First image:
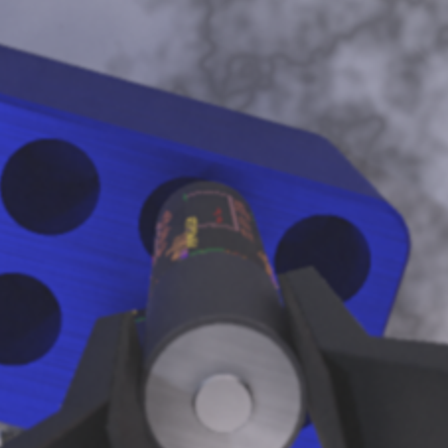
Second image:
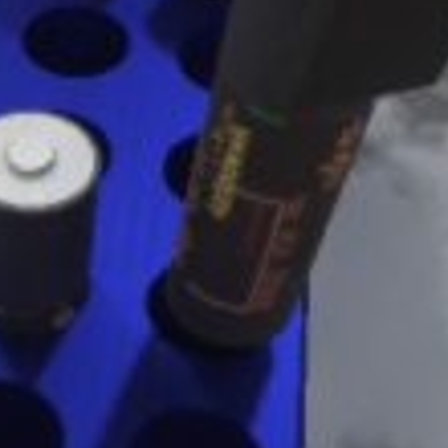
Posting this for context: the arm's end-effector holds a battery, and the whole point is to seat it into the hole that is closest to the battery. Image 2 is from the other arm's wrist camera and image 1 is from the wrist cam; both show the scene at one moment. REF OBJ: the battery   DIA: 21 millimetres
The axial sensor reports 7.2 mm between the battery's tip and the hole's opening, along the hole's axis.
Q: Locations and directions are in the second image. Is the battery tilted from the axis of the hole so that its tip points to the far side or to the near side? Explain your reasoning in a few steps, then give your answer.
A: If it were straight, the battery would be seen about 39° from end-on
It's seen about 42° from end-on
Its rear end leans 42 - 39 = 3° to the far side, so its tip points to the near side
=> Near side
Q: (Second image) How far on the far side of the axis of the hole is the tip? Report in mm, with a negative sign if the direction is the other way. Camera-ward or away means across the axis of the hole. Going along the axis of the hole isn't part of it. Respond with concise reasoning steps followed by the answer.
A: The second image: tip at [229, 296], hole at [210, 307]
The first image: tip at [206, 230], hole at [187, 224]
Let g be the gap along the axis, d the offset away from the second image's camera, and s the offset to the right in the second image
s ≈ 2.6 mm
In the second image it looks 2.3 mm out along the axis: 0.62 g + 0.78 d - 0.01 s = 2.3
In the first image it looks 1.5 mm out along the axis: 0.32 g - 0.48 d - 0.82 s = 1.5
Solving: g = 7.2 mm, d = -2.8 mm
=> -2.8
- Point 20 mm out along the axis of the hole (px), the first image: [191, 258]
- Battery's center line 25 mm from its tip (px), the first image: [210, 271]
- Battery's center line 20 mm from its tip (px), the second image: [256, 208]
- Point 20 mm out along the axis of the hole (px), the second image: [230, 227]
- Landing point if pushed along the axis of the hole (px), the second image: [222, 323]
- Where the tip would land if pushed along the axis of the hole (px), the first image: [204, 218]
